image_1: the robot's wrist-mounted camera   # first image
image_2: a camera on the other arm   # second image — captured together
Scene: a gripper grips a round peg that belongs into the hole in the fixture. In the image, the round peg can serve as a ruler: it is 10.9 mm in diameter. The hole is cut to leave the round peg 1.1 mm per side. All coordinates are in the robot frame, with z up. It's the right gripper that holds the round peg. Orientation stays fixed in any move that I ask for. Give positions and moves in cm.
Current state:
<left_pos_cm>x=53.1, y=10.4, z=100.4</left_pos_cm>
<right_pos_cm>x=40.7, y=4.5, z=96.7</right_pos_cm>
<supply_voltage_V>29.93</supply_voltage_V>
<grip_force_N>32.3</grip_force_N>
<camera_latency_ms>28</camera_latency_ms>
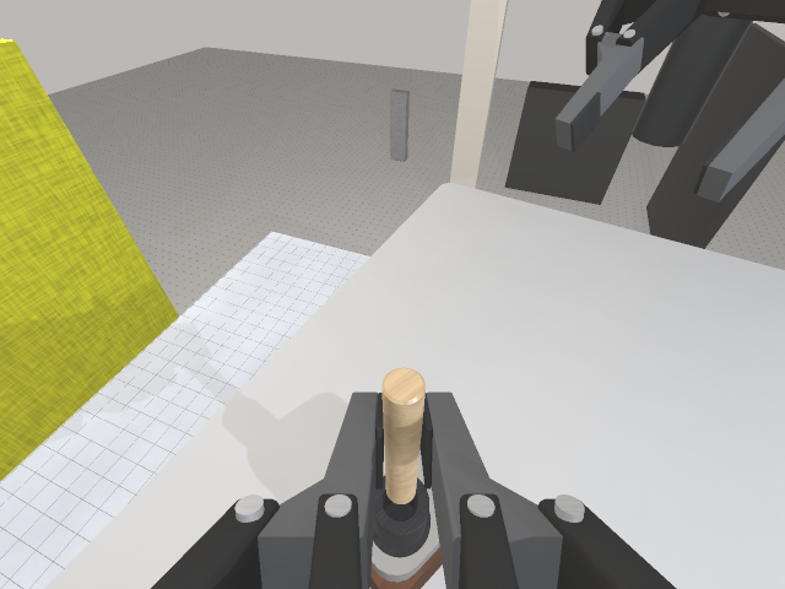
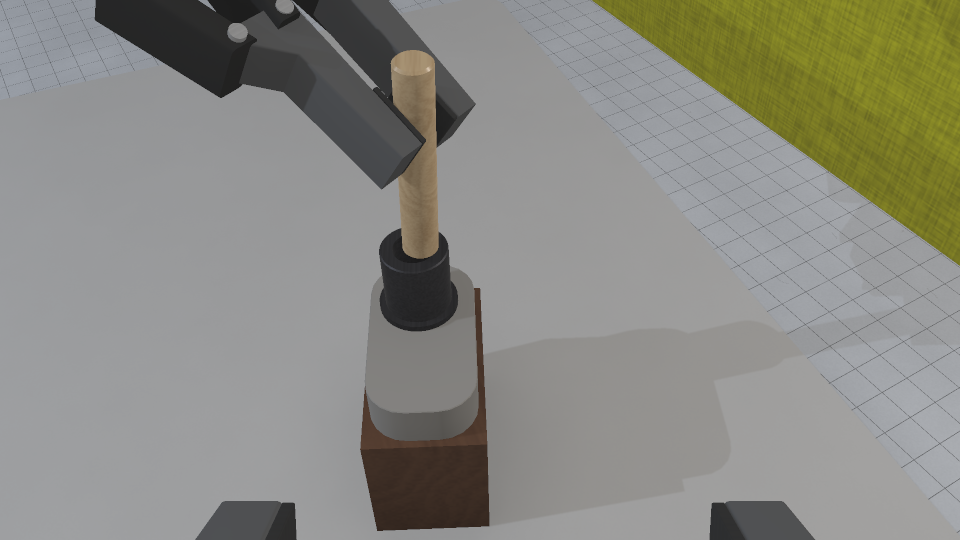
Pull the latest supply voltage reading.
29.93 V
